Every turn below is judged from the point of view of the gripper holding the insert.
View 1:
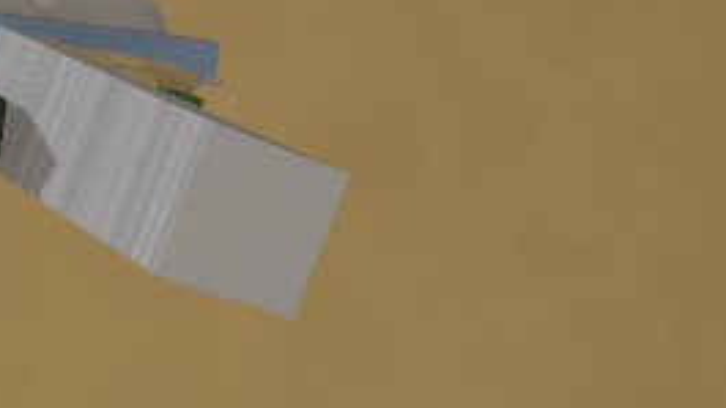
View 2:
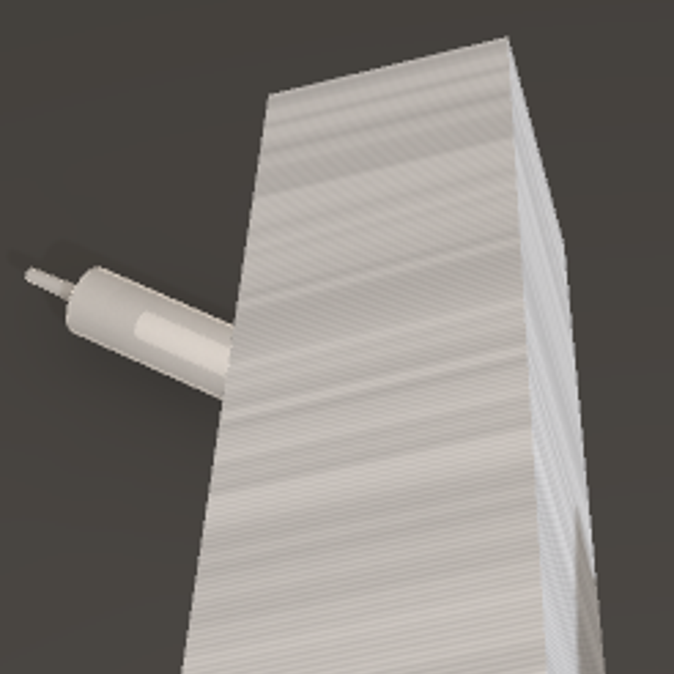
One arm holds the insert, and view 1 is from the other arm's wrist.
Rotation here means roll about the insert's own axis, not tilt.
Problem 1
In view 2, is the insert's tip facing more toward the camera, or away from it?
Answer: Away
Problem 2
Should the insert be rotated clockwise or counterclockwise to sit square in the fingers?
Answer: Clockwise
